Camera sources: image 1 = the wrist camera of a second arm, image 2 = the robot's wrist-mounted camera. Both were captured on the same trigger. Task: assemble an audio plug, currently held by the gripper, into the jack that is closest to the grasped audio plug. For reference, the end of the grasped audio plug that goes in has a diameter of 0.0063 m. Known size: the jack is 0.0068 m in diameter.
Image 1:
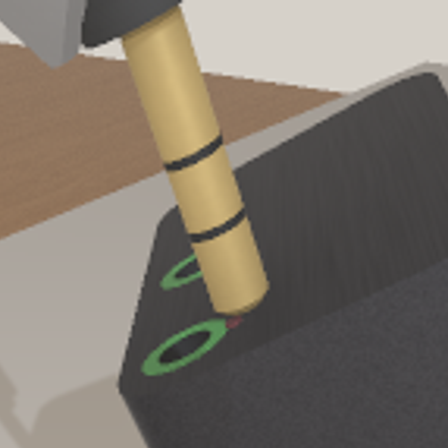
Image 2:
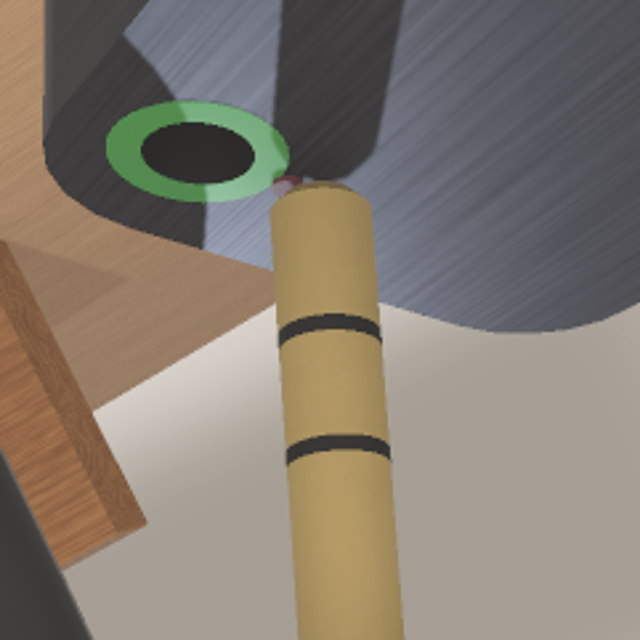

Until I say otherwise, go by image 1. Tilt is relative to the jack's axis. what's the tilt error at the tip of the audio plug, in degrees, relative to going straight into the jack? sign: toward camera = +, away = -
-2°

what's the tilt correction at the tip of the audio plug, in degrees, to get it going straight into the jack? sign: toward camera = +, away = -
+2°

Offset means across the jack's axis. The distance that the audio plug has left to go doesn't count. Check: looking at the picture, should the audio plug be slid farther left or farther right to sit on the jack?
Farther left

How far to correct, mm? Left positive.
7.9 mm

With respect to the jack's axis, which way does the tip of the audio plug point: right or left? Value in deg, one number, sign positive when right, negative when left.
-4

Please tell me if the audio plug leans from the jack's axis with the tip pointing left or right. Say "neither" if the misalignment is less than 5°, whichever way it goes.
neither
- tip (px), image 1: [243, 305]
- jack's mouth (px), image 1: [184, 347]
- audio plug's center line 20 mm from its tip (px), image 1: [182, 120]
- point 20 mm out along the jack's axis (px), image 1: [107, 177]
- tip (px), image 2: [319, 198]
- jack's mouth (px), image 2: [198, 153]
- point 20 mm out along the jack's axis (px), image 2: [200, 465]
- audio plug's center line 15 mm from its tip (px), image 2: [336, 428]
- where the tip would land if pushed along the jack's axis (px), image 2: [319, 182]
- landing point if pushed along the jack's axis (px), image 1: [247, 313]

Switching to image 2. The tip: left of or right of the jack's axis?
right
